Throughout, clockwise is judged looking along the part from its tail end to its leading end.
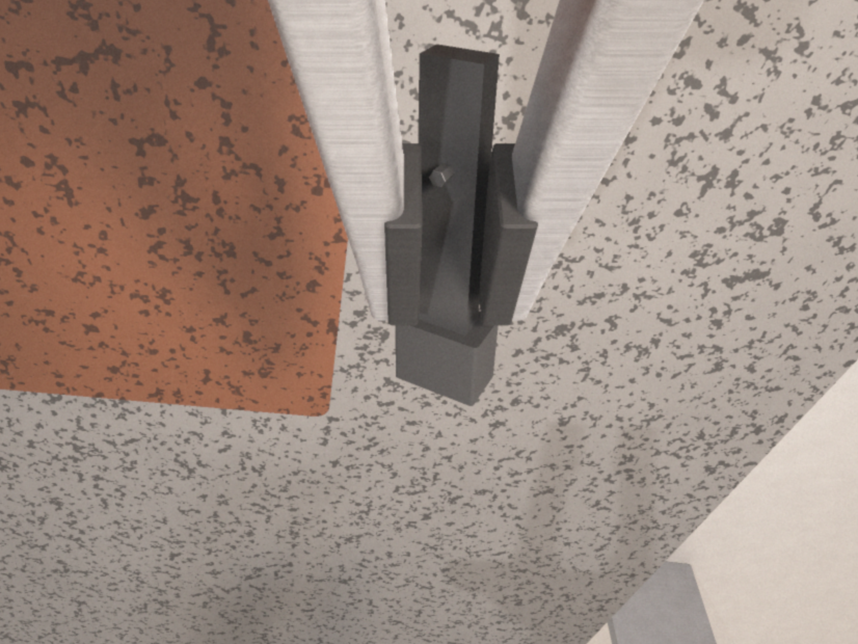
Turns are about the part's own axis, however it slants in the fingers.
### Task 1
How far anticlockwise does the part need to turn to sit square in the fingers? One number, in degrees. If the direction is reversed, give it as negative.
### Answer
+30
